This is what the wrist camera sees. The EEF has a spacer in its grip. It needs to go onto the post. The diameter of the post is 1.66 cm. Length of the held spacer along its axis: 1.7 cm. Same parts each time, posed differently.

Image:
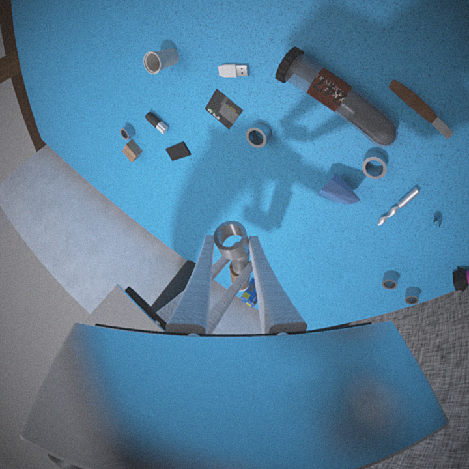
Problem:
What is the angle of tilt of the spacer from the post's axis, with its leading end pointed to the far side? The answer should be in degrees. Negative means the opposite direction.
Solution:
-4.9
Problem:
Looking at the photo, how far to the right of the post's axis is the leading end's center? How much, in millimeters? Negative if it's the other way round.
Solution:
-4.8
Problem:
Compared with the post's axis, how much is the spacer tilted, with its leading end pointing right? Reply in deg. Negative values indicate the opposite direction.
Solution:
9.6

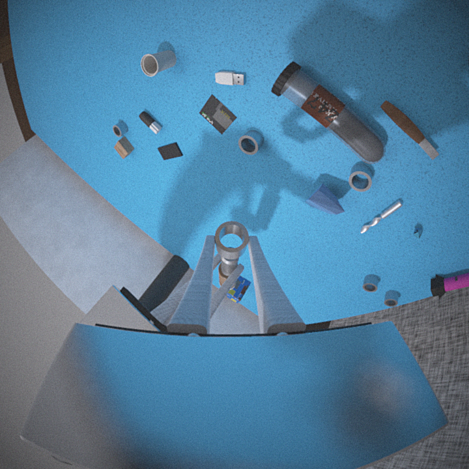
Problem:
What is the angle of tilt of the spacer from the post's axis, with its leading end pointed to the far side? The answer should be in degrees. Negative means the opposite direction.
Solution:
0.0
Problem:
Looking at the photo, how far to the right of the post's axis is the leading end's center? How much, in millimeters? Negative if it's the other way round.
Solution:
0.0
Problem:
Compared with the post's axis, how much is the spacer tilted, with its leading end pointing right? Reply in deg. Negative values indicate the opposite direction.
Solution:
0.0

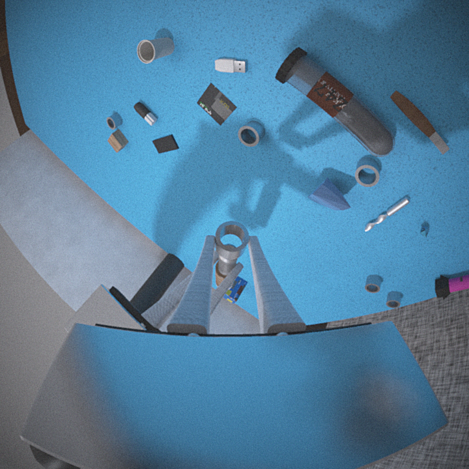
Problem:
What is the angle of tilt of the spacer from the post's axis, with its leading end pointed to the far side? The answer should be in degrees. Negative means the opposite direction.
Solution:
-2.2
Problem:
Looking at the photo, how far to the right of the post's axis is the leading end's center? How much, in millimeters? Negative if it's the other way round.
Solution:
0.5
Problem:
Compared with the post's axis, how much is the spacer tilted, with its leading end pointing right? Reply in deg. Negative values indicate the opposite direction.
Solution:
-0.9

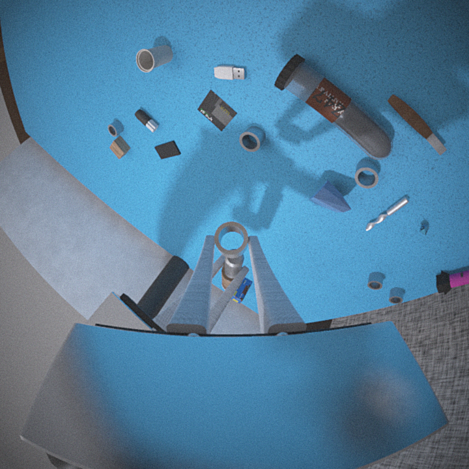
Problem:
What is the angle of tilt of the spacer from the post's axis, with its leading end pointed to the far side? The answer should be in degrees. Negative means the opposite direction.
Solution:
8.4
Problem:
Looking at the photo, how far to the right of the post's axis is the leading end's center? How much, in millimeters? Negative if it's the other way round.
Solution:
-3.4
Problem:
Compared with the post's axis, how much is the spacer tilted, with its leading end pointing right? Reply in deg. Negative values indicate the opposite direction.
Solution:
4.1

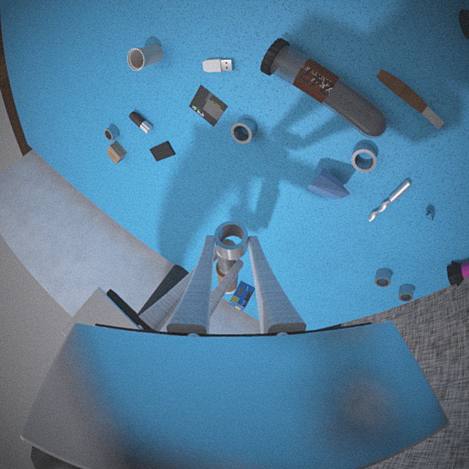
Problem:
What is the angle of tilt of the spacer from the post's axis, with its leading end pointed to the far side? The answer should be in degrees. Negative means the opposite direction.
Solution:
-5.6
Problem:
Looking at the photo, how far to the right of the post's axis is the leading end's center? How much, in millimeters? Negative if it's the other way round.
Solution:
4.9
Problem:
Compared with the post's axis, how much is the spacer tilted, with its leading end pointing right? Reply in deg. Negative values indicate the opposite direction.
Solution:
3.2

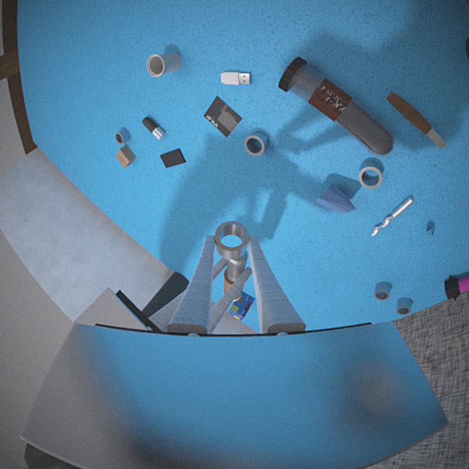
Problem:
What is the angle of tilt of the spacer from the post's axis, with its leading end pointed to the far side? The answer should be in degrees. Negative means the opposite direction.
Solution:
2.1
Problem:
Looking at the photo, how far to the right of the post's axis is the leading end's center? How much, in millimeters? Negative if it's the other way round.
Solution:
-6.2
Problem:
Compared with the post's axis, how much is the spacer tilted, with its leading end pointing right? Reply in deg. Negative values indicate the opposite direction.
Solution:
0.6

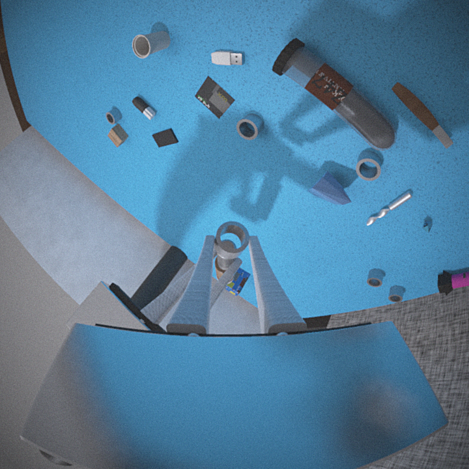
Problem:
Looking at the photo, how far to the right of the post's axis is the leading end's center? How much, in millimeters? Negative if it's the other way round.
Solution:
2.0
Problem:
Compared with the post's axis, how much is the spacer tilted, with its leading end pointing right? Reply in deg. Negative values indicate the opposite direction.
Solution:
-7.1

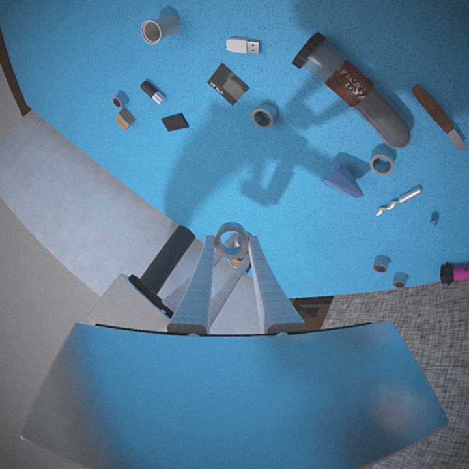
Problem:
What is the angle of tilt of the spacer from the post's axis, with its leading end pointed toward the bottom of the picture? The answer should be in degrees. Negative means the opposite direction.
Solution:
-28.5
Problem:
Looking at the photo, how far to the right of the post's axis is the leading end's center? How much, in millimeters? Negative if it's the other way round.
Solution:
-11.1
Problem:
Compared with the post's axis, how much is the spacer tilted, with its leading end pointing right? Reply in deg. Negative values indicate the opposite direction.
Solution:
2.0
